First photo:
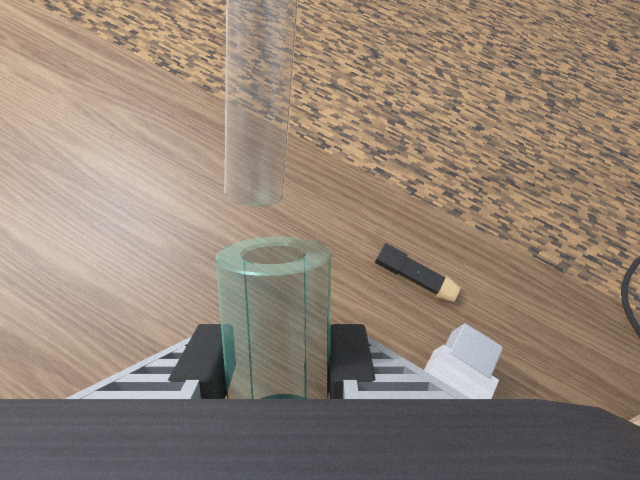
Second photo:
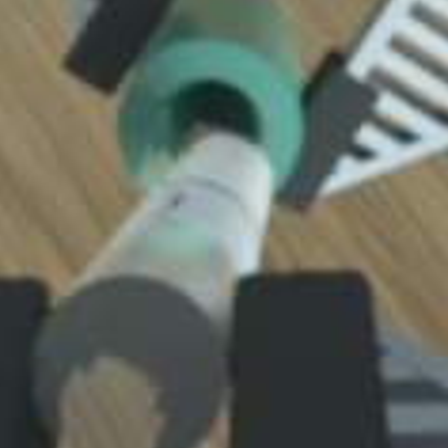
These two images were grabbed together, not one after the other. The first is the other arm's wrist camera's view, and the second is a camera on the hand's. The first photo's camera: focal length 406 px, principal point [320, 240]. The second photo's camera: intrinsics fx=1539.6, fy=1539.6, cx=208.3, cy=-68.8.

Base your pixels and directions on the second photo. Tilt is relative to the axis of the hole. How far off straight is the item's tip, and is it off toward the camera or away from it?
10.0°, away from the camera
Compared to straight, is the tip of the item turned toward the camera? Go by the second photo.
No
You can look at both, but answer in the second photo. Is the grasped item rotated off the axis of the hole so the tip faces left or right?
Right
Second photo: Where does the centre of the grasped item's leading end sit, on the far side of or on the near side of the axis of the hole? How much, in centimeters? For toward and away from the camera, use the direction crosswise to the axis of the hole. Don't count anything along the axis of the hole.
0.31 cm to the far side
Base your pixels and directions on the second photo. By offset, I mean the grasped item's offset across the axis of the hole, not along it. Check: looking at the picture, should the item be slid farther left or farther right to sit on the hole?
Farther left
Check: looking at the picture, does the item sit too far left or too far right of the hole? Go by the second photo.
Too far right
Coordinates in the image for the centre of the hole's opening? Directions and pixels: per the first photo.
[274, 252]
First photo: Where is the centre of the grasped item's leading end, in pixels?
[254, 197]
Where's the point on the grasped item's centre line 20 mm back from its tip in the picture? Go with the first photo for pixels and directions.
[258, 93]
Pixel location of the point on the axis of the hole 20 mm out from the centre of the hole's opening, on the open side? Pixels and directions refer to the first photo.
[270, 154]
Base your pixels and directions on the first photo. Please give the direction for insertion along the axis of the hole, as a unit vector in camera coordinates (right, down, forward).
[0.00, 0.96, 0.29]
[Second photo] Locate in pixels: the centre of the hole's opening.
[208, 129]
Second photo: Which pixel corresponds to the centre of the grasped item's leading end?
[223, 182]
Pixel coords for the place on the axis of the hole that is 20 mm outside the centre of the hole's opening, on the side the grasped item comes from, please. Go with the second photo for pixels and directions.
[199, 175]
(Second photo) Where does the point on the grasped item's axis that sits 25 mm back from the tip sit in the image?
[209, 211]
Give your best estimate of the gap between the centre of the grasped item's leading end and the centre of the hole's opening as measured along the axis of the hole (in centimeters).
1.12
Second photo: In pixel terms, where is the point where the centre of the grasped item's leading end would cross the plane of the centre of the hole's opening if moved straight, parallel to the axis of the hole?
[227, 156]
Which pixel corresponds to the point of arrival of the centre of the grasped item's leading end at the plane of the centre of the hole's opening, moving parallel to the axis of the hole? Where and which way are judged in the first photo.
[256, 249]
